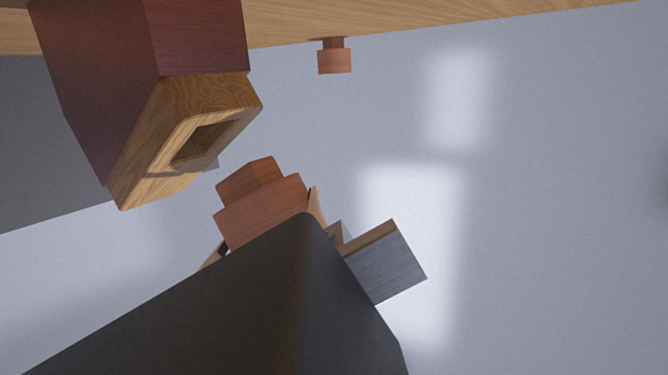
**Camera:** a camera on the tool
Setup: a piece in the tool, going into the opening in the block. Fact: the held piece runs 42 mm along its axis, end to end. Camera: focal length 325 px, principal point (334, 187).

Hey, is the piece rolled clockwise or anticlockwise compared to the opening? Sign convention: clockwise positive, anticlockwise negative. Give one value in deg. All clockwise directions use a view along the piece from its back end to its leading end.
7

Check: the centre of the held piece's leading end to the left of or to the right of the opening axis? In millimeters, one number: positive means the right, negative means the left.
9
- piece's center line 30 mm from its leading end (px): (270, 223)

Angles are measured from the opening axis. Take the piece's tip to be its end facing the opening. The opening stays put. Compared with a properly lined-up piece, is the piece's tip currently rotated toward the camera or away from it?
The tip is rotated 2° toward the camera.
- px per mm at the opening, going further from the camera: 0.8
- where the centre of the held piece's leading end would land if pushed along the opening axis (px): (232, 151)

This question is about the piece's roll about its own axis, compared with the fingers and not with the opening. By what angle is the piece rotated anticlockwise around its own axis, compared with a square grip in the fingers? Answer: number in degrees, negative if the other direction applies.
28
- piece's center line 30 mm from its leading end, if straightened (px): (271, 222)
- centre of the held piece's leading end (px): (242, 170)
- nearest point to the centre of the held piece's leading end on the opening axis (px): (216, 167)

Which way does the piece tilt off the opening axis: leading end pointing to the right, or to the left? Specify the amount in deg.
right, 1 degree
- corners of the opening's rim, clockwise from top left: (198, 127), (238, 119), (206, 154), (169, 164)
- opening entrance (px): (203, 142)
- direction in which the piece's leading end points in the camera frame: [-0.45, -0.89, -0.02]

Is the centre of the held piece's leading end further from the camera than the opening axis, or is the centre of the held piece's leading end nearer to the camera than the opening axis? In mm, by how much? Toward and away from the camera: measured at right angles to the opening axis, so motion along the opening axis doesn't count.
further, 32 mm

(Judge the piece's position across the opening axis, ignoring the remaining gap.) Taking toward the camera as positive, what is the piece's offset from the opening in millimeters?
-32 mm
